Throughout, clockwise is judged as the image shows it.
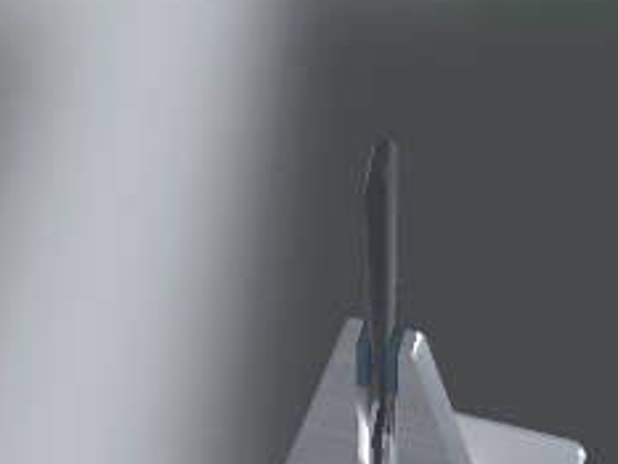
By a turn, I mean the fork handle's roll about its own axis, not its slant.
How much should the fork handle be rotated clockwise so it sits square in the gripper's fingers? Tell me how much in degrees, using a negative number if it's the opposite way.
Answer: 5
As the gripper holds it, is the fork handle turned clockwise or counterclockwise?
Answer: Counterclockwise
